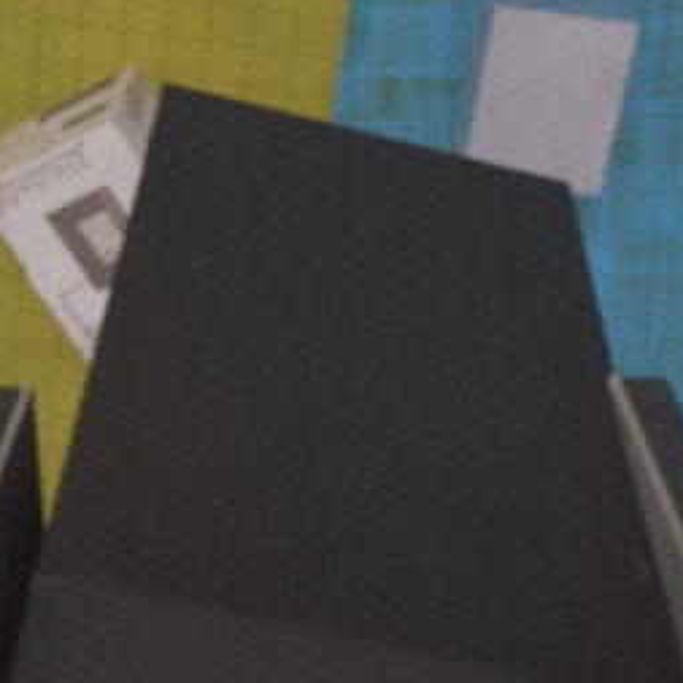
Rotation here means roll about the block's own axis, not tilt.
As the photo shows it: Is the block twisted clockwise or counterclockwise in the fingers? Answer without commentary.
Clockwise

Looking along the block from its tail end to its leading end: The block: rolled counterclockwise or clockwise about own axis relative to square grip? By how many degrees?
16° clockwise

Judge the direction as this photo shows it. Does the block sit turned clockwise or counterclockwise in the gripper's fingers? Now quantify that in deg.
16° clockwise

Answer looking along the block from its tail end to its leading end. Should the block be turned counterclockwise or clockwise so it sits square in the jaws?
Counterclockwise
